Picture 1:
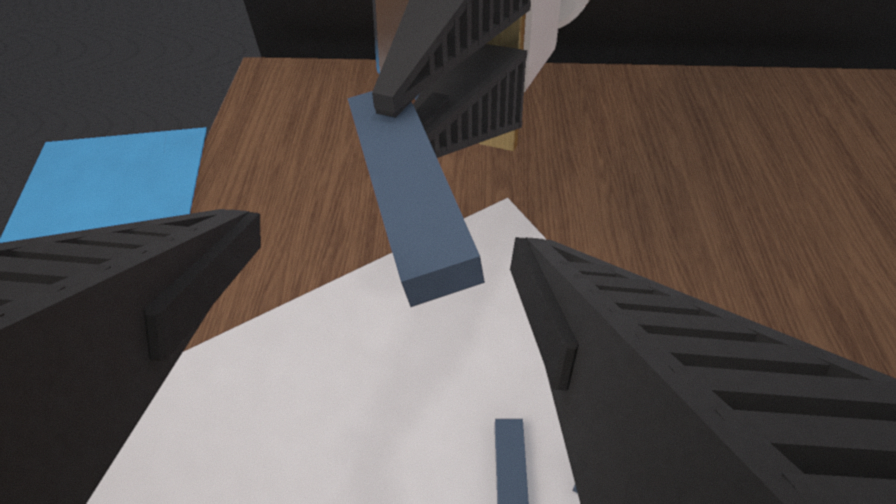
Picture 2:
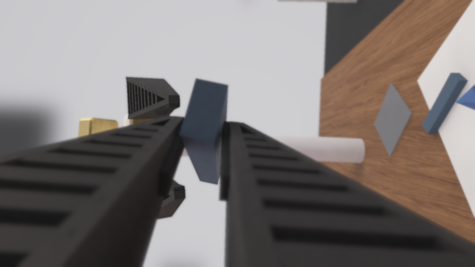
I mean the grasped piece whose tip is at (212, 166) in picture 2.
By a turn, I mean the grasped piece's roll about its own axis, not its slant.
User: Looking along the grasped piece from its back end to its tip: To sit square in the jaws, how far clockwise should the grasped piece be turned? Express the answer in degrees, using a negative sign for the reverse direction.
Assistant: -8

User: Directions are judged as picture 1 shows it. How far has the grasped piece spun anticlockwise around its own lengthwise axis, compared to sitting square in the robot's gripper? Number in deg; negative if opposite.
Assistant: 8
